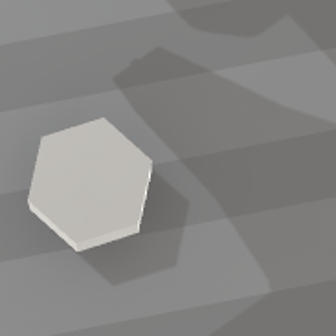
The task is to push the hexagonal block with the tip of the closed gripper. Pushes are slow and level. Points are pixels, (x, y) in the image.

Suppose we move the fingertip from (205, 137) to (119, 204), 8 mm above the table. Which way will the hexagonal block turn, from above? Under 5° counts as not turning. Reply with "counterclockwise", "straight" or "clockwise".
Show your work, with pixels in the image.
In the image, it goes mostly left.
The center of mass is at (90, 185).
The push's line passes below the center of mass.
Pushing left, below the center of mass, turns it clockwise.
Answer: clockwise
